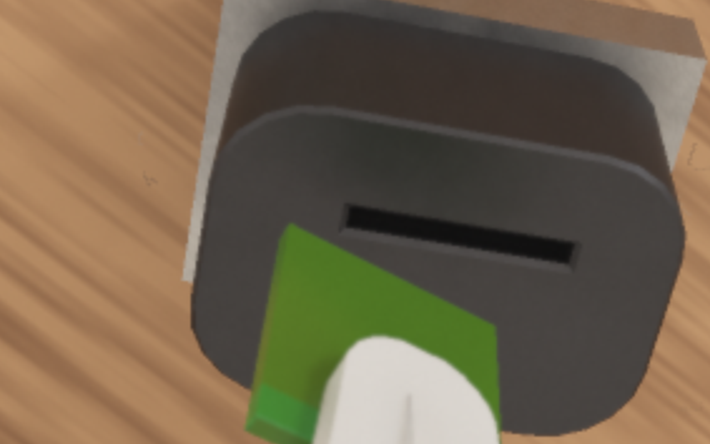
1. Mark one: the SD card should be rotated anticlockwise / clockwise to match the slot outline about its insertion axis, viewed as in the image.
anticlockwise
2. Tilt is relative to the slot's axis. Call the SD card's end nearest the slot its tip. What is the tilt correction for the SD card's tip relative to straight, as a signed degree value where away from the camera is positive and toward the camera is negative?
-2°
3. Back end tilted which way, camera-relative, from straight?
Toward the camera.
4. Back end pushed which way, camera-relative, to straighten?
Away from the camera.
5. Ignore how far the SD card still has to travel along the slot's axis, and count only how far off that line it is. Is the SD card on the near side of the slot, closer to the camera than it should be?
Yes
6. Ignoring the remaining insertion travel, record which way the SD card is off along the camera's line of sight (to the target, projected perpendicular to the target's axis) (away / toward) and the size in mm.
Toward, 1 mm
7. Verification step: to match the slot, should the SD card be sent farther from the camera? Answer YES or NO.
YES
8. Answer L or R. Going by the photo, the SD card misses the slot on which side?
L
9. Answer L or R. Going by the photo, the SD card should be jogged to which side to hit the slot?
R
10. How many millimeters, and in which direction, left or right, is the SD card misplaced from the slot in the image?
7 mm, left
